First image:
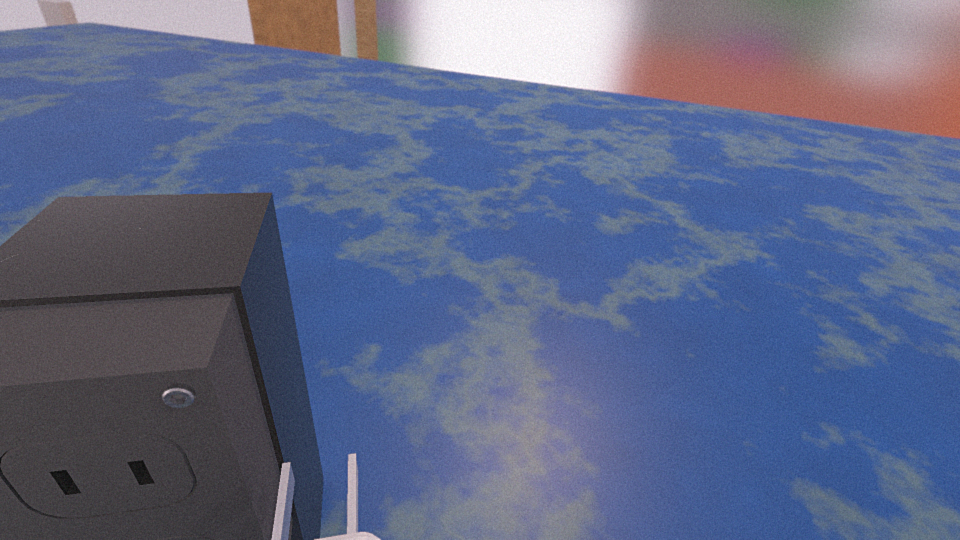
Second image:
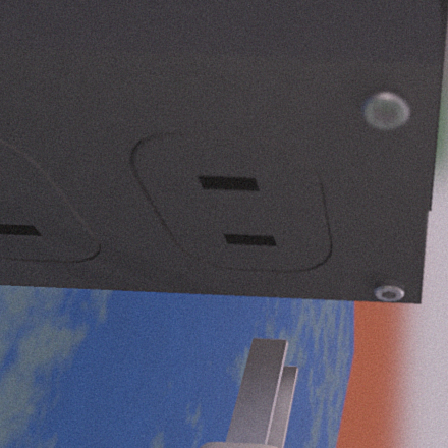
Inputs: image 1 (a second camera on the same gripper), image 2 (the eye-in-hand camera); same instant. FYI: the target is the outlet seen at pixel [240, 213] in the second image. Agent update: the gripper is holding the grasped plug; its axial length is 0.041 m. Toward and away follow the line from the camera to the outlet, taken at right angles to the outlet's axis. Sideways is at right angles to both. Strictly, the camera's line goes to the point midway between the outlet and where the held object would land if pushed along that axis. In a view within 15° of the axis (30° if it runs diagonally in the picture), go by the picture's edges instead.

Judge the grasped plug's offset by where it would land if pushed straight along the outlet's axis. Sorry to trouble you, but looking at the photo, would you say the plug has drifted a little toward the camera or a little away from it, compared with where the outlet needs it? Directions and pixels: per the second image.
away
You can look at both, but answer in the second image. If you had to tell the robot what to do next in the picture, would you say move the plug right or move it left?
I'd say move it left.
